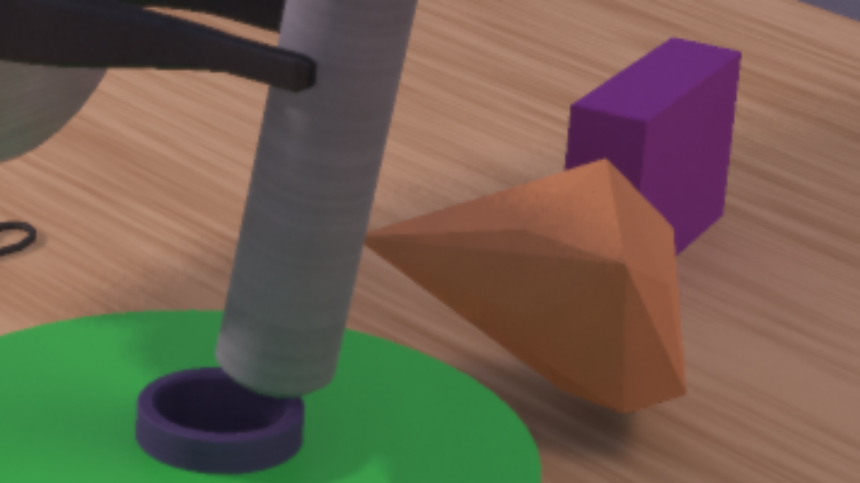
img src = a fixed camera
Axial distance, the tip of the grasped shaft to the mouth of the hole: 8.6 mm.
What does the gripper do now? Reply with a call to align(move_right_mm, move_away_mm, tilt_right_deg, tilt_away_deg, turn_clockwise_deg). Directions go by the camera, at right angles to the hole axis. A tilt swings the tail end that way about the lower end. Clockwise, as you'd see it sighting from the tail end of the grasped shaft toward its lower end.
align(-10.0, 2.3, -7, 5, 0)

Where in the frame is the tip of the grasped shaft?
[273, 370]

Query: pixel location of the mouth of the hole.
[221, 402]

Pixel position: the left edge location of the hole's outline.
[155, 398]

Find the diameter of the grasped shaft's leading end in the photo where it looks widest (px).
101 px

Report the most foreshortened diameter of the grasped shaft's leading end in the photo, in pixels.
51 px

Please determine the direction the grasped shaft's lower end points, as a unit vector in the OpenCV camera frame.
[-0.21, 0.91, 0.36]

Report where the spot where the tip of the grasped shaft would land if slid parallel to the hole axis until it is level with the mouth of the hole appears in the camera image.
[271, 409]

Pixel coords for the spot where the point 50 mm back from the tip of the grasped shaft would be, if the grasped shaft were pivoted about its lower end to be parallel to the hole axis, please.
[288, 132]

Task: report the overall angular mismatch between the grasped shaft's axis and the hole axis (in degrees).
9°
